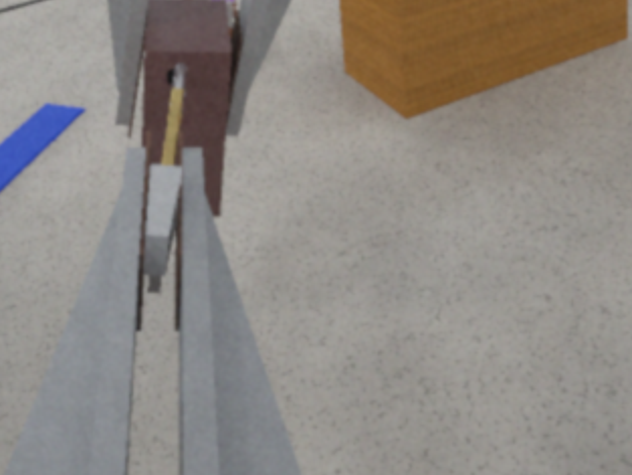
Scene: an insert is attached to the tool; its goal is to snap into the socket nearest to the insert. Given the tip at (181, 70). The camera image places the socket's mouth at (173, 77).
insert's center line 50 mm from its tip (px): (155, 255)
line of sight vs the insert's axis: 31 degrees
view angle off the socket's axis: 32 degrees
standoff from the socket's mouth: 0.14 cm
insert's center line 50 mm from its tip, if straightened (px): (181, 258)
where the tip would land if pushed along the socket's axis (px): (181, 67)

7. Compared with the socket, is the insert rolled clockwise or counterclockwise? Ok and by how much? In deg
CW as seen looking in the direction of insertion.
Unclear from this view: somewhere between 25 degrees clockwise and 6 degrees counterclockwise. A closer look or another angle would help.

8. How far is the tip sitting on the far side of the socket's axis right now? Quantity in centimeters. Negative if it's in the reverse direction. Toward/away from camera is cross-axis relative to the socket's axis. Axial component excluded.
-0.23

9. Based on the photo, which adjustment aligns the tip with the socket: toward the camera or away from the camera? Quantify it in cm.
away, 0.23 cm

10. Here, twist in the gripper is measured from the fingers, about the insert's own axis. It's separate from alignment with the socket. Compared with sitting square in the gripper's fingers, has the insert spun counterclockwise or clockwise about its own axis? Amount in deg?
Unclear from this view: somewhere between 15 degrees clockwise and 16 degrees counterclockwise. A closer look or another angle would help.
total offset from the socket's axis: 0.27 cm
